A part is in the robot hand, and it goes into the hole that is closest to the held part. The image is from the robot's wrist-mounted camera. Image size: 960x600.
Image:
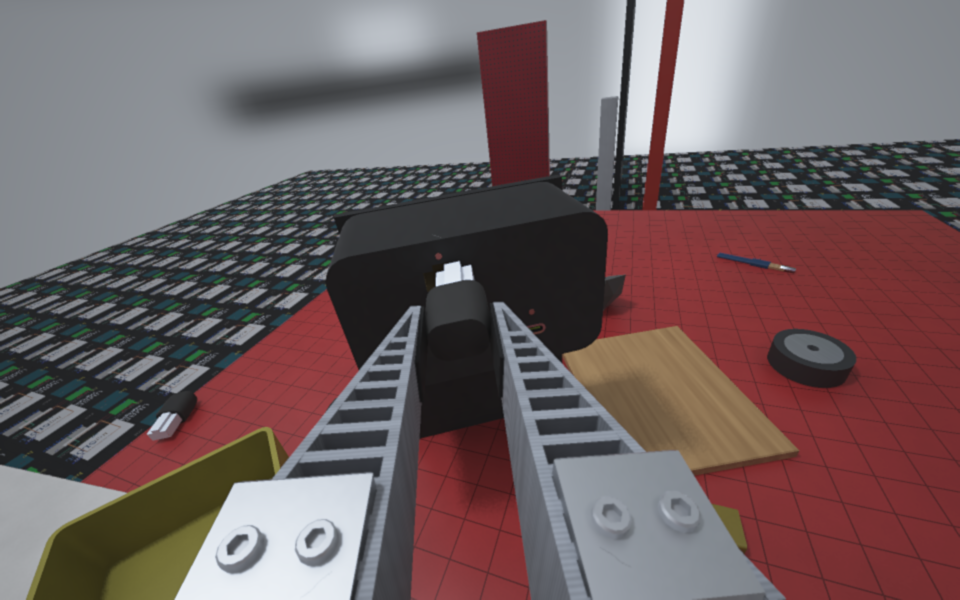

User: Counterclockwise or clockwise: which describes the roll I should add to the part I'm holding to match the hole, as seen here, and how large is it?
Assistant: Clockwise, 5°.
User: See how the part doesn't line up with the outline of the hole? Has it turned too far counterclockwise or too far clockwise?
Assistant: counterclockwise
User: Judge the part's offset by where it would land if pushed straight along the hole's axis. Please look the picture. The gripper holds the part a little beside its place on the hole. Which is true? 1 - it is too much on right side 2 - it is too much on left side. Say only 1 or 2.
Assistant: 1
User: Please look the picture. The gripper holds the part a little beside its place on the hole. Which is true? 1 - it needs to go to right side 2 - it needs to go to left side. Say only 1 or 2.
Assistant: 2
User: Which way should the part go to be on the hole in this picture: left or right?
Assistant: left
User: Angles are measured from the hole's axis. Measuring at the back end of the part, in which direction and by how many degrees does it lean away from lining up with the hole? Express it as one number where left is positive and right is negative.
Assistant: +7°
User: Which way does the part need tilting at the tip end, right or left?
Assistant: Left
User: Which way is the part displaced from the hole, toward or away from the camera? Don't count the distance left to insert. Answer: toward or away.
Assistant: toward
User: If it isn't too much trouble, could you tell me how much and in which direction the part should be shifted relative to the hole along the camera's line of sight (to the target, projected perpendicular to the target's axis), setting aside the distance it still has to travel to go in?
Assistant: 0.6 mm away from the camera
